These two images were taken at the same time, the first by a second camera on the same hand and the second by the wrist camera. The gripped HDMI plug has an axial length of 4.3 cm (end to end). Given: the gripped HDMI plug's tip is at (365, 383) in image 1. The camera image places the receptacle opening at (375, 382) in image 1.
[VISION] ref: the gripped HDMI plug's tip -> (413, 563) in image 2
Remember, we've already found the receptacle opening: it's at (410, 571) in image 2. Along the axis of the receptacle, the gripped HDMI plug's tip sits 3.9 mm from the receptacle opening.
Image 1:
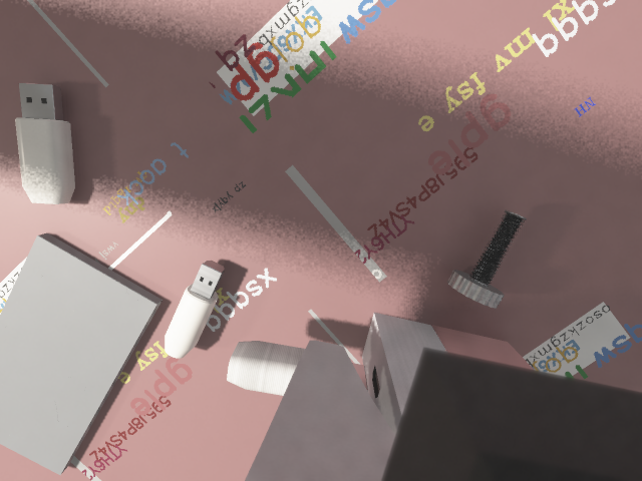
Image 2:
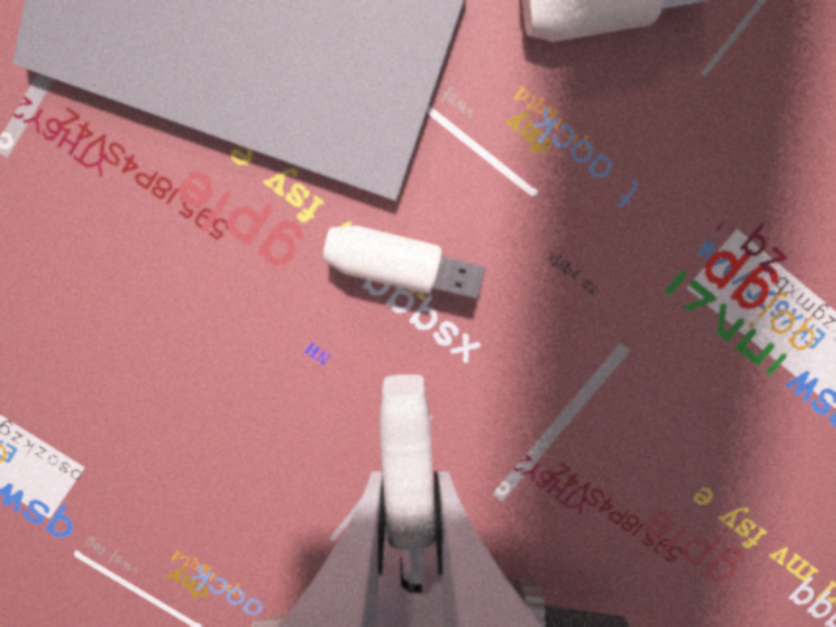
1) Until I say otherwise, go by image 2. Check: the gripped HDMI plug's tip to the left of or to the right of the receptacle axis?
Right
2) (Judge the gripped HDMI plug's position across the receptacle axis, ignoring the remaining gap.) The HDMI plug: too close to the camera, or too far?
Too close
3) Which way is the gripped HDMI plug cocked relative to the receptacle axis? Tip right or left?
Right
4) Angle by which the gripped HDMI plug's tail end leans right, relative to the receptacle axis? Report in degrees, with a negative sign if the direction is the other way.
-3.0
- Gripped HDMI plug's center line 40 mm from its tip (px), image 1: (241, 362)
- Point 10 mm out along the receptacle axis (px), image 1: (345, 375)
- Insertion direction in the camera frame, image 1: [0.97, 0.22, 0.02]
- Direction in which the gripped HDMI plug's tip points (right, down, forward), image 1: [0.99, 0.17, 0.01]
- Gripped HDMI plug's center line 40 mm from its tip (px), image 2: (404, 397)
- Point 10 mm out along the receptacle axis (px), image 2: (410, 532)
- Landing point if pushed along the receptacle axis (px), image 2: (413, 579)
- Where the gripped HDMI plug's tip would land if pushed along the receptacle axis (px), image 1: (376, 385)
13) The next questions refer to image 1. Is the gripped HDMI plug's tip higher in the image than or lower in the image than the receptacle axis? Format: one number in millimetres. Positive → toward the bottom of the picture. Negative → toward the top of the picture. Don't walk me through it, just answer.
0.9
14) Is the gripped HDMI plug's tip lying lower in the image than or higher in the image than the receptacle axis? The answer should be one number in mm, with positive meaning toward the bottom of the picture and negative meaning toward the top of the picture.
0.9
